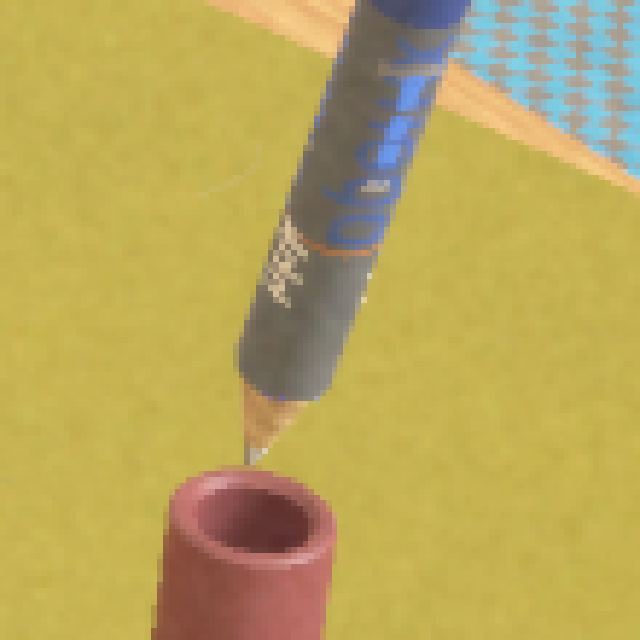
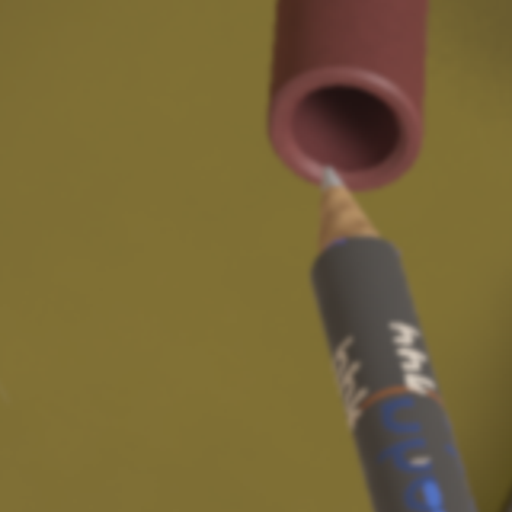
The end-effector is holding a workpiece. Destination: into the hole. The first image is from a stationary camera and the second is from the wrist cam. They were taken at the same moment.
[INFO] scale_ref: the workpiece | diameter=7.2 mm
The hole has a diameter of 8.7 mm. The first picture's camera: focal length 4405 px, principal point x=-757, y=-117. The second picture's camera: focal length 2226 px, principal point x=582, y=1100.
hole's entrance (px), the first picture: x=253, y=513
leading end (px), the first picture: x=248, y=462
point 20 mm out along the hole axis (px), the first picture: x=283, y=286
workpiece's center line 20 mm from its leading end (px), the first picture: x=314, y=276
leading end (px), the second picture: x=327, y=171
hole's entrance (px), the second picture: x=344, y=135
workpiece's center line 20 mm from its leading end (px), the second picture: x=381, y=362
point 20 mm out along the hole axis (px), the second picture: x=333, y=329
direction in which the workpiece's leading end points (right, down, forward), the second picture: [-0.25, -0.89, 0.39]
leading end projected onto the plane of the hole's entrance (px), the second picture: x=329, y=136
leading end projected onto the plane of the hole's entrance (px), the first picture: x=243, y=504

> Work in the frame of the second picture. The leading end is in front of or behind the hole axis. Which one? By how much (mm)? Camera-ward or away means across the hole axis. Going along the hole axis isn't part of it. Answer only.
0 mm

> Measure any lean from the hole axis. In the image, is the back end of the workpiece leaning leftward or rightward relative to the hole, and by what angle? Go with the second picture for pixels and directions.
Rightward, 14°

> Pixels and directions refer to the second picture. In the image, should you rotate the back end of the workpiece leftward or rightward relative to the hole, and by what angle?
Leftward, 14°

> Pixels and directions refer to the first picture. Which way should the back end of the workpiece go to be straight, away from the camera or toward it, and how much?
Away from the camera, 12 degrees.

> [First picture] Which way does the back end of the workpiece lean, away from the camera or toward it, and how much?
Toward the camera, 12 degrees.
